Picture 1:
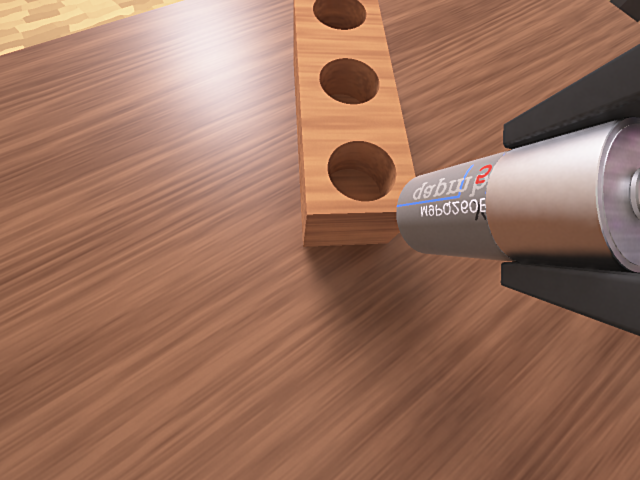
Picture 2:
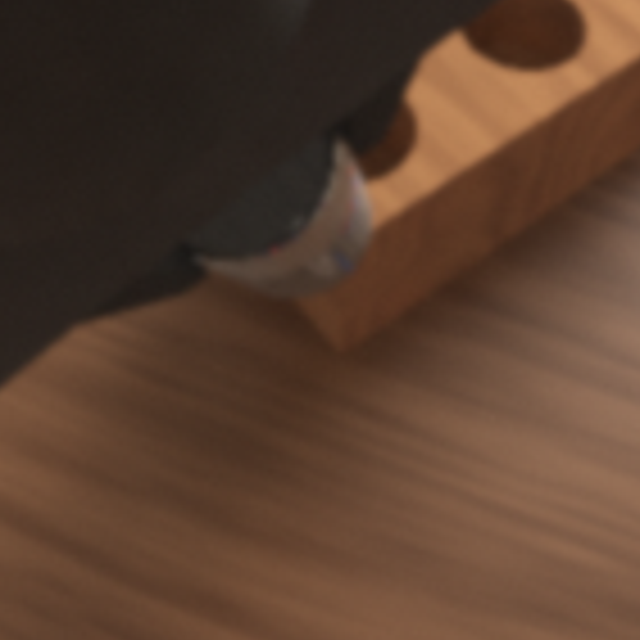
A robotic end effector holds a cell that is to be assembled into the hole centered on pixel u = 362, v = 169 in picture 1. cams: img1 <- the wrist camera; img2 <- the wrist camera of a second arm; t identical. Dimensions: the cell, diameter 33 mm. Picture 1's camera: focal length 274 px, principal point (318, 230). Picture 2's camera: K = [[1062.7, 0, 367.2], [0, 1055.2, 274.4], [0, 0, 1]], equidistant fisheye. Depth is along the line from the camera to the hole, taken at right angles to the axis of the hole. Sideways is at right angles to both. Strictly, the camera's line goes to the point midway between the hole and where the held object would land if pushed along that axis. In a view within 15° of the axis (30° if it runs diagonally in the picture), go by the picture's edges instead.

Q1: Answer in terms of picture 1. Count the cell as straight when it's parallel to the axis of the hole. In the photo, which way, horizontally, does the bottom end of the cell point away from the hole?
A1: Left
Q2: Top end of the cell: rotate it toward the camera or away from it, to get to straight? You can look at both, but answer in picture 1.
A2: Away
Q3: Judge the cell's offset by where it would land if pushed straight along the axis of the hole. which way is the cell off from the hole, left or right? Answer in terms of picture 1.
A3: right
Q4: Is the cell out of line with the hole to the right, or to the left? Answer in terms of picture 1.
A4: right
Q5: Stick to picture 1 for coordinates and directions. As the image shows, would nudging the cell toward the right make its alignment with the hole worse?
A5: Yes
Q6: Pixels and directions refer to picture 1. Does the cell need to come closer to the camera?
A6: No.
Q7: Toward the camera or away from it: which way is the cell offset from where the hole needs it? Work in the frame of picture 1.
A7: Toward
